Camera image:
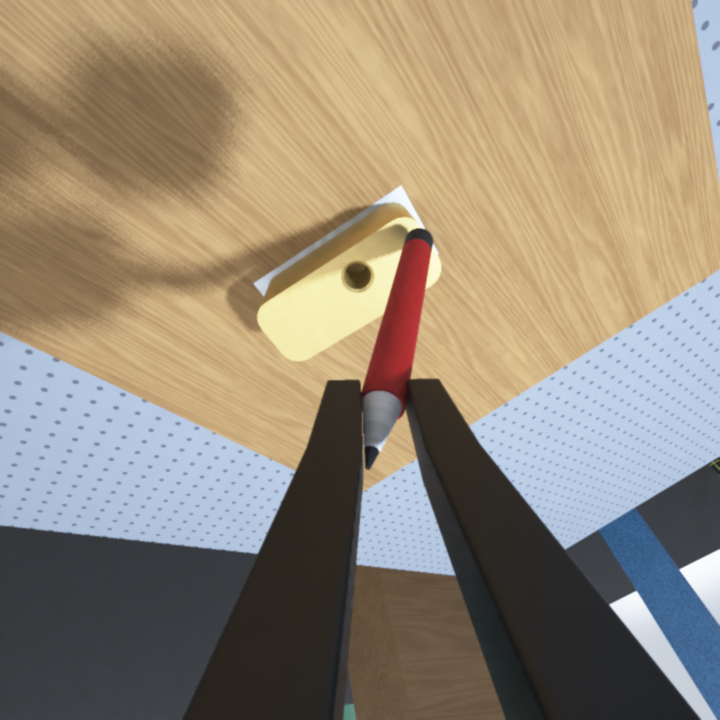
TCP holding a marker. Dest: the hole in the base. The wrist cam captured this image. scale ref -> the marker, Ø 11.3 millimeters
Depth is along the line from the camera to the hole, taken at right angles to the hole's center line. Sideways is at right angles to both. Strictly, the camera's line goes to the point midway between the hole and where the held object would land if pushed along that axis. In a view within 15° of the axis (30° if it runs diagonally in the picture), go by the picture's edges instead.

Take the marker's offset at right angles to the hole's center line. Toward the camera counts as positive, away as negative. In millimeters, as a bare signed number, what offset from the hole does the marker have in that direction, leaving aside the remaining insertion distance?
7.8

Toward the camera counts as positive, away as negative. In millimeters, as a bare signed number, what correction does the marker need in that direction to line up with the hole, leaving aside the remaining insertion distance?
-7.8

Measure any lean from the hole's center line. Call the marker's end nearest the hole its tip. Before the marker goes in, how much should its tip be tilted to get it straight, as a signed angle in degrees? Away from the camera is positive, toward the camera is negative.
+4.6°

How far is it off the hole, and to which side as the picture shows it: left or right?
29.5 mm to the right

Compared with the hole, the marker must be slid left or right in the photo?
Left

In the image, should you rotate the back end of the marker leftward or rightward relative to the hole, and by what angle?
Rightward, 17.3°

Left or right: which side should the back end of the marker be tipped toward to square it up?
Right
